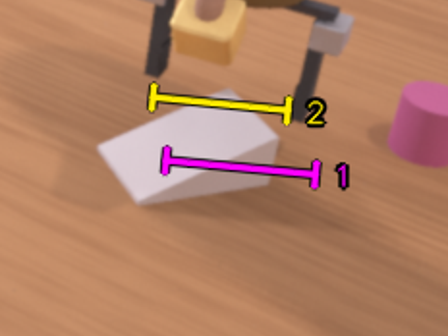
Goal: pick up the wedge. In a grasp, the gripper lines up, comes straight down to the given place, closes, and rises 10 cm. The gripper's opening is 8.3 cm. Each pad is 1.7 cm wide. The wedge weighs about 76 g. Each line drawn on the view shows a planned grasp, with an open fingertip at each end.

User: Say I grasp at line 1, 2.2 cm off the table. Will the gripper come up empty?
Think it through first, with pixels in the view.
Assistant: Open fingertips: (166, 160) and (315, 174)
Way in: clear.
The fingers overlap it by 0.2 cm from their tips.
They meet a corner or a slope.
That's too steep for friction to hold.
Answer: Yes
